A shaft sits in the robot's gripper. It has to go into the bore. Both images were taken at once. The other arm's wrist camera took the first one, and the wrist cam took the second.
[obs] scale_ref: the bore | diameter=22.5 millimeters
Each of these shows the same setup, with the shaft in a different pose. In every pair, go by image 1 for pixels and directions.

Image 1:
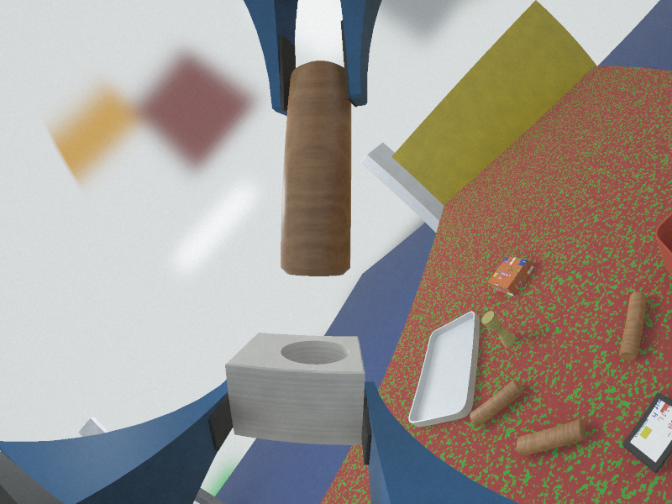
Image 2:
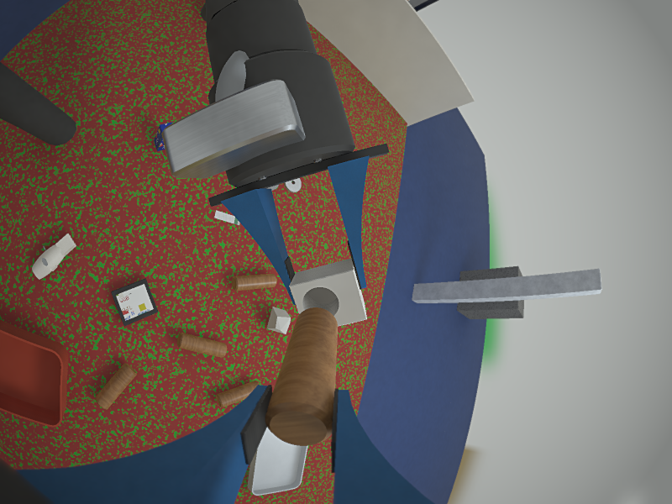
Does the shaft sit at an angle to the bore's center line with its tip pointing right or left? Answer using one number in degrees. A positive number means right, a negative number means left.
0.0
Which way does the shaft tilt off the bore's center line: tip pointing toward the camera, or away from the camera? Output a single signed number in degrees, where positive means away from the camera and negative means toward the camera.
0.0

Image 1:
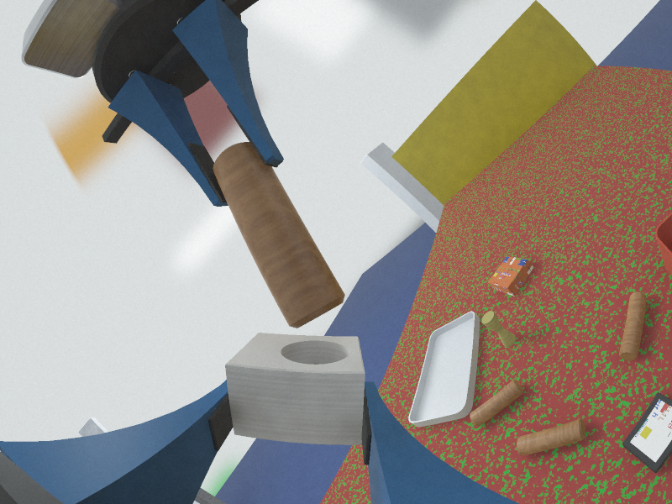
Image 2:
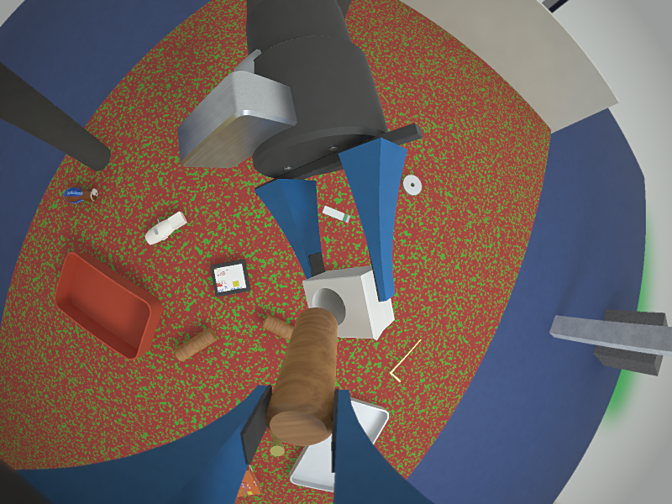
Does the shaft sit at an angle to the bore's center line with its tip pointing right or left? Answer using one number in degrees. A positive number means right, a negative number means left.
30.0
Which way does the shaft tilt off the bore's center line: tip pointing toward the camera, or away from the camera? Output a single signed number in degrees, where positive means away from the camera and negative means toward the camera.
-13.9

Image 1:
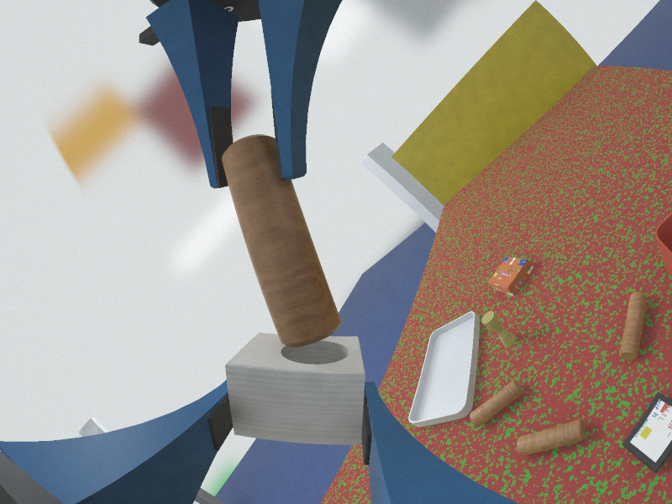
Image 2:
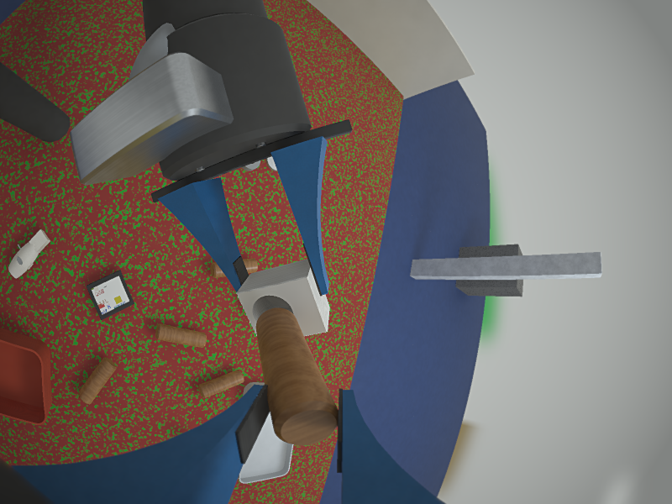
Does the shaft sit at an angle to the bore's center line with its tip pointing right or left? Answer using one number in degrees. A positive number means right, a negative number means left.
20.3
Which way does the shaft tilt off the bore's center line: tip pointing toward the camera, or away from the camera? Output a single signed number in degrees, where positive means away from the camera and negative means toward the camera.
-3.1
